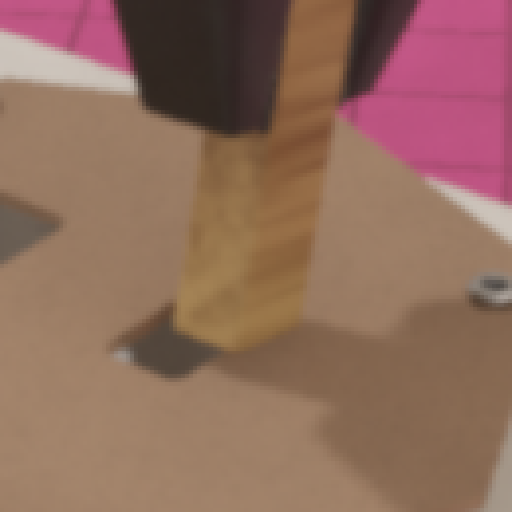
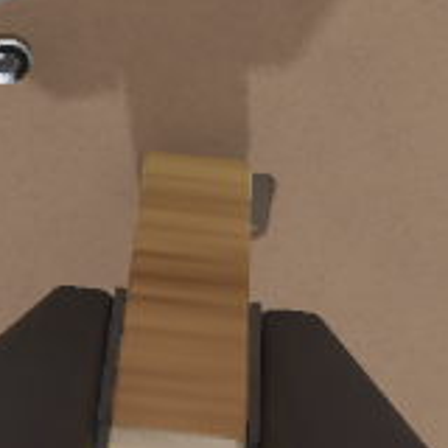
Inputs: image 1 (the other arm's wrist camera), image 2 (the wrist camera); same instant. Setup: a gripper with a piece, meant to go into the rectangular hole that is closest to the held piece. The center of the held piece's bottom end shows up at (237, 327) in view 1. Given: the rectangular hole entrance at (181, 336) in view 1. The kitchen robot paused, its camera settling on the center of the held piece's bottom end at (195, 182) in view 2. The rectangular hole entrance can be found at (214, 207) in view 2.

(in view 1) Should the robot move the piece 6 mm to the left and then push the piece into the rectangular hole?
Not yet. Swing the piece's tail end 7.1 degrees to the left and 10.0 degrees toward the viewer, pivoting on its tip. Roll it 2.7 degrees clockwise, as seen from its tail end. Then make that move, and guide it straight in.
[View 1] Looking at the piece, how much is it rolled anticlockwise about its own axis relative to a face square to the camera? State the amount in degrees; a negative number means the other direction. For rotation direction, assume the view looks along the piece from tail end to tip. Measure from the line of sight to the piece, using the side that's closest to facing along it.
-30.3
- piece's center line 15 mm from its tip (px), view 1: (258, 196)
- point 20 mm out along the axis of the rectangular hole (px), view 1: (182, 173)
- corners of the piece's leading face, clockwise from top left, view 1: (170, 329), (237, 301), (303, 325), (237, 354)
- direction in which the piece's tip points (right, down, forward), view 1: [-0.10, 0.90, 0.43]
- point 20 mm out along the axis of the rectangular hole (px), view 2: (245, 321)
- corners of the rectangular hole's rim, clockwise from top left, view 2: (161, 173), (278, 175), (264, 239), (150, 239)
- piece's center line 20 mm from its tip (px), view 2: (187, 295)
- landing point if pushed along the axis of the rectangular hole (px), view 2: (193, 175)
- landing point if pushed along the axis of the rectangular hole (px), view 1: (237, 339)
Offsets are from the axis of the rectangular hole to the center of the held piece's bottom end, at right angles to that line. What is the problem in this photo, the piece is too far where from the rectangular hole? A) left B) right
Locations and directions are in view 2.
A
